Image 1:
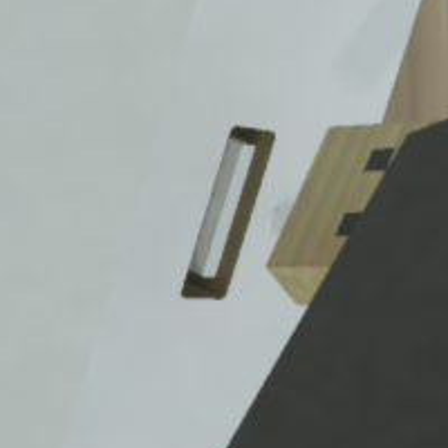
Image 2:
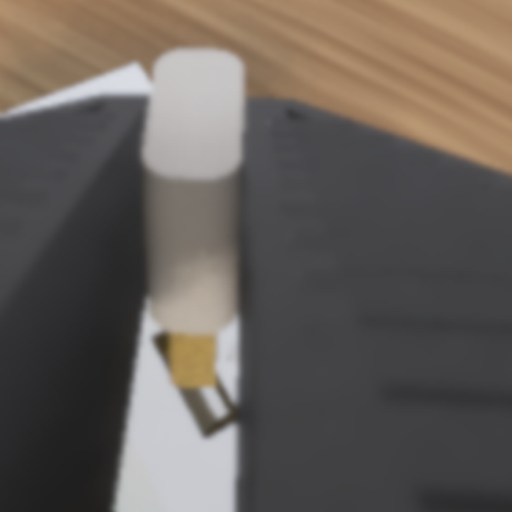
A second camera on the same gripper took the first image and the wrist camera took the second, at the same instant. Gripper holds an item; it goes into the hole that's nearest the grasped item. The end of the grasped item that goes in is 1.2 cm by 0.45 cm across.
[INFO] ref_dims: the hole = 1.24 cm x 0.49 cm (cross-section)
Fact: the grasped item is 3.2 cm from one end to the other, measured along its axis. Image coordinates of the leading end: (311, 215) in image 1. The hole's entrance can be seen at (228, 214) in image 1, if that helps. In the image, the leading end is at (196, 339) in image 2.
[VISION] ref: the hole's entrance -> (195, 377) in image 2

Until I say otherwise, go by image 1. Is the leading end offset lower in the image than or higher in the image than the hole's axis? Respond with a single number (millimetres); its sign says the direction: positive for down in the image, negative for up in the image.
-2.3
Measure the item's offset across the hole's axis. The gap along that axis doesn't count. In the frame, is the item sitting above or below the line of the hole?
Above
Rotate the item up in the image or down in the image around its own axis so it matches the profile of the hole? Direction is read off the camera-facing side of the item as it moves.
down
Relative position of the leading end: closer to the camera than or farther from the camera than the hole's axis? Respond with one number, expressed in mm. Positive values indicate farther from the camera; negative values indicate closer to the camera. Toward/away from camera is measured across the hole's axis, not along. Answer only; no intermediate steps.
-0.5
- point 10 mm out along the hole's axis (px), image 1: (337, 266)
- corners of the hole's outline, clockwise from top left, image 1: (231, 124), (277, 131), (225, 300), (178, 298)
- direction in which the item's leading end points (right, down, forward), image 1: [-0.85, -0.03, 0.53]
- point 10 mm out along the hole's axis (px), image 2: (213, 350)
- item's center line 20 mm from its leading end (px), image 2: (195, 205)
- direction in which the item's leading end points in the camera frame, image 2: [0.03, 0.79, 0.62]
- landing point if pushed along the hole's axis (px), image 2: (185, 357)
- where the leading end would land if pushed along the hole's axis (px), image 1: (239, 181)
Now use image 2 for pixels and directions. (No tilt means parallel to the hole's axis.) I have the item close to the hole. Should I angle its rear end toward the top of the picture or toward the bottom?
Bottom
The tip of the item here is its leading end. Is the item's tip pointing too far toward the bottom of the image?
Yes
